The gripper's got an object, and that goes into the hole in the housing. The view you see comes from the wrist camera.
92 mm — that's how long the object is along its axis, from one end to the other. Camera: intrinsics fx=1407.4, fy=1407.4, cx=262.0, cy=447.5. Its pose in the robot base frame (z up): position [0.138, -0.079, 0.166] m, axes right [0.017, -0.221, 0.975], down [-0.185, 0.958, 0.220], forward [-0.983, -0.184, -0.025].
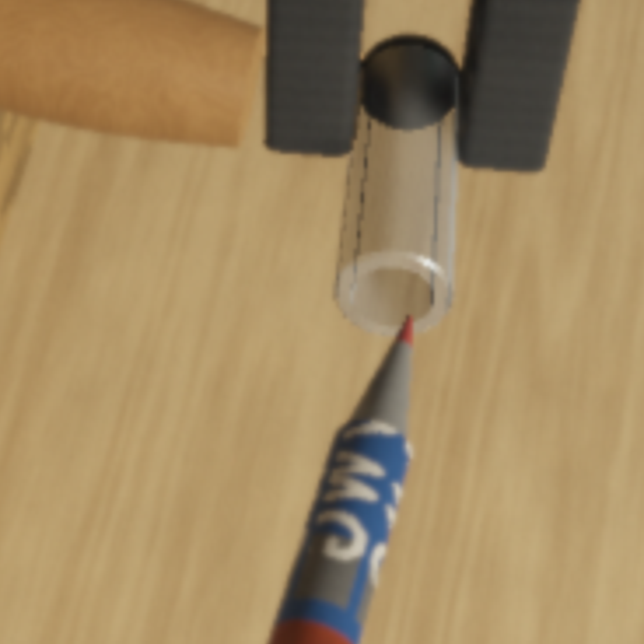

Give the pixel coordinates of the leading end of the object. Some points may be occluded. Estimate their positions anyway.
[410, 318]

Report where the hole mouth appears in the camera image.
[392, 297]

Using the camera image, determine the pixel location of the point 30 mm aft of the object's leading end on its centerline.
[334, 573]

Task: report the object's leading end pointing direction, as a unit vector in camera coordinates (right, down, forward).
[0.27, -0.75, 0.60]

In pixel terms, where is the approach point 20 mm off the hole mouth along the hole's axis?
[380, 458]

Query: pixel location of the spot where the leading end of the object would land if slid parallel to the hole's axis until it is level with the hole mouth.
[411, 299]

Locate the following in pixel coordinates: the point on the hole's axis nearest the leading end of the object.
[391, 316]

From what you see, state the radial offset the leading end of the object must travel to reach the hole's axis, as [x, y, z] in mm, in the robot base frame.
[-0.1, 0.2, -1.8]

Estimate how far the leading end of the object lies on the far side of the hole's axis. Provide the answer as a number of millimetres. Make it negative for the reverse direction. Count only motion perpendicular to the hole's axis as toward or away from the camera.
0.1

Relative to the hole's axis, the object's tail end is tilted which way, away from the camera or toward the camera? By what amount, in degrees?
Away, 1°

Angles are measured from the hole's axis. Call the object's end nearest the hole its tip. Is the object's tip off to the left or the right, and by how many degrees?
The right, 9°

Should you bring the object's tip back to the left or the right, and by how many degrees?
The left, 9°

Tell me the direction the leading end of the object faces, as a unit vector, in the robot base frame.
[-0.44, -0.89, 0.08]
